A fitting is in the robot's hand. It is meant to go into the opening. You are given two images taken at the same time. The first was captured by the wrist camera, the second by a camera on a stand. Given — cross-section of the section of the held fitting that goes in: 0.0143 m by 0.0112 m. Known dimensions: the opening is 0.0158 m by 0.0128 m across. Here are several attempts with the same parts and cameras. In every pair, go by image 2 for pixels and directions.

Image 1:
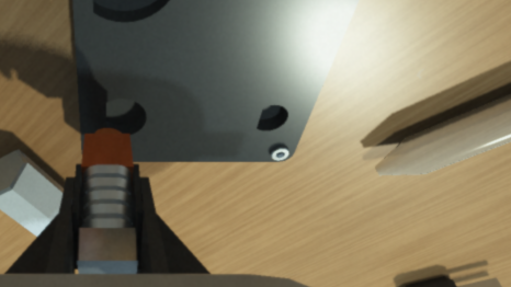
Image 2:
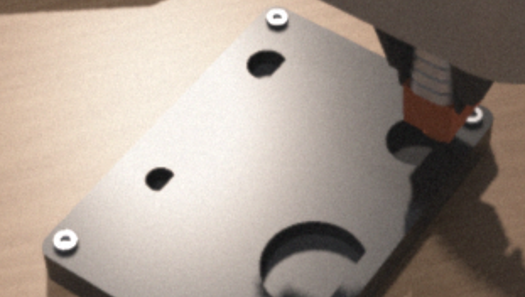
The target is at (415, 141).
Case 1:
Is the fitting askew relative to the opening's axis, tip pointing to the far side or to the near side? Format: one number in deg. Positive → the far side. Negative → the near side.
-0.1
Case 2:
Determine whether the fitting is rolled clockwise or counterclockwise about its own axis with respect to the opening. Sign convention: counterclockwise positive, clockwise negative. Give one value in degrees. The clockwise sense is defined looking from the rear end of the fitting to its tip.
0.0
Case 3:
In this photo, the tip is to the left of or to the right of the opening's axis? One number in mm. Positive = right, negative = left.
6
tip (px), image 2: (442, 123)
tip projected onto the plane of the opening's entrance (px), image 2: (441, 136)
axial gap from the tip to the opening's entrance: 5 mm

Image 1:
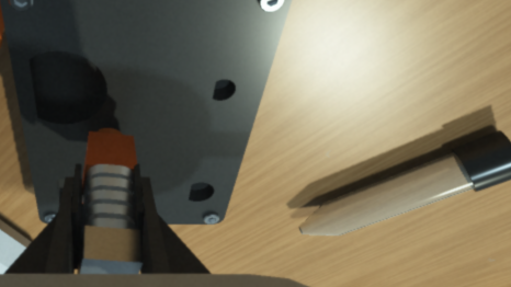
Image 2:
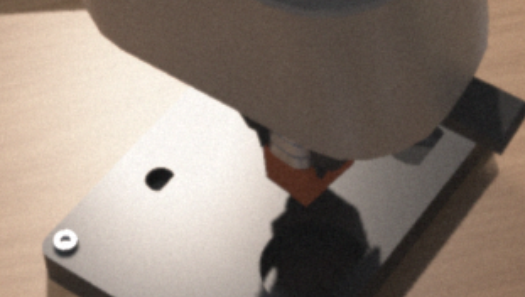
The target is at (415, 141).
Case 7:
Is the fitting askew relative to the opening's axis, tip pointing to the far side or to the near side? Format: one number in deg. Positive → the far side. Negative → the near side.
0.0
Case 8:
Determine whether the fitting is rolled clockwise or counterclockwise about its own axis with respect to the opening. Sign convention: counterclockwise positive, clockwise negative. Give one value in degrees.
-7.8
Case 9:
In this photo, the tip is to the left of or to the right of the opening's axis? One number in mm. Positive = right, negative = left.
-26
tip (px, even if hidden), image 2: (310, 185)
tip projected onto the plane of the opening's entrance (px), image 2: (310, 191)
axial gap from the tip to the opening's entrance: 3 mm

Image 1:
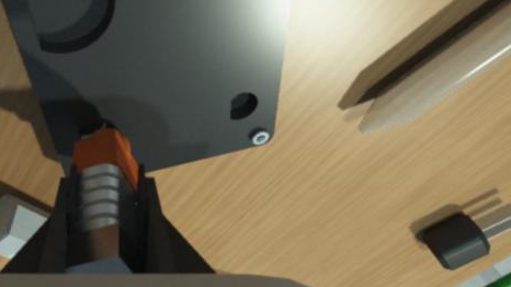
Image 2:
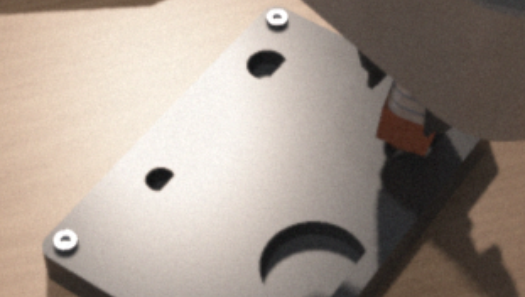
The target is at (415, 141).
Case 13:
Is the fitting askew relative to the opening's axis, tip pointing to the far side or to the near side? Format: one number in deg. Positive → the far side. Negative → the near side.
4.3
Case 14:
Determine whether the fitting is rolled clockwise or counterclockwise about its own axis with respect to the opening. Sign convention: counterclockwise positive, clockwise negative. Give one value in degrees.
15.1
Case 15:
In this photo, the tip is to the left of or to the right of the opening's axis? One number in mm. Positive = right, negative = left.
-3
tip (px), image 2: (405, 133)
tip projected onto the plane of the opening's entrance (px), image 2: (405, 135)
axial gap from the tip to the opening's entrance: 1 mm

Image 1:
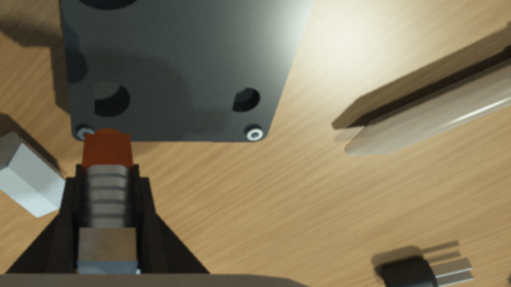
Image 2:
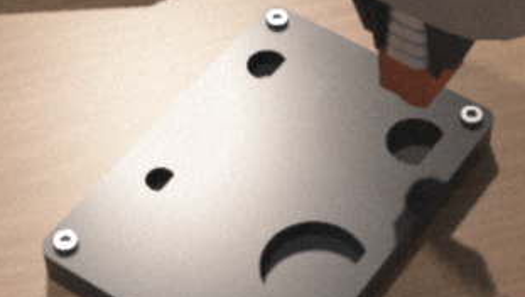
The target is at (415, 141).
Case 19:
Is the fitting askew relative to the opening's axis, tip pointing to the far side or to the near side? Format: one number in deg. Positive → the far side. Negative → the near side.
0.0
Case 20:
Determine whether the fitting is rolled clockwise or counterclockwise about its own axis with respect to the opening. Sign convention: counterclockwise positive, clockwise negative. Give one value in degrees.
0.0
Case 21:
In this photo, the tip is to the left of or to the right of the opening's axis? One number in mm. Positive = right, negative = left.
0
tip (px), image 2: (420, 90)
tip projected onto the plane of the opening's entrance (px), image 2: (415, 141)
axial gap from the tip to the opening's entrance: 20 mm

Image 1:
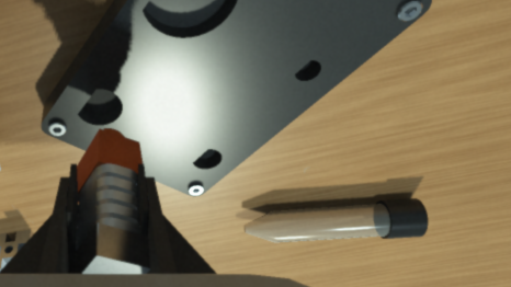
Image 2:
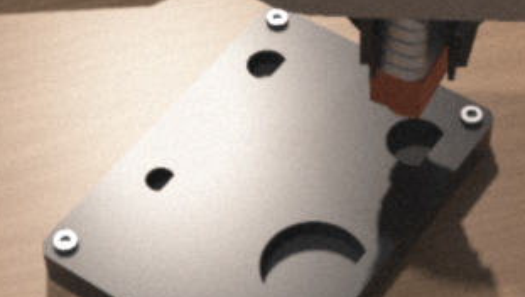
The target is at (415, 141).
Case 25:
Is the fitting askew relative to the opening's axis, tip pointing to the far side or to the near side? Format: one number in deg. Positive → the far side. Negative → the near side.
0.0
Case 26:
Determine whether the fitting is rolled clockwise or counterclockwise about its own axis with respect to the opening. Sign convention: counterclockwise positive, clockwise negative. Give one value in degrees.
7.4
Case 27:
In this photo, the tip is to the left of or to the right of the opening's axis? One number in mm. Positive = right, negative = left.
-3
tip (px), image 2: (407, 100)
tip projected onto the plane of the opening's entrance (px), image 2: (405, 135)
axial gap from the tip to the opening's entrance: 14 mm
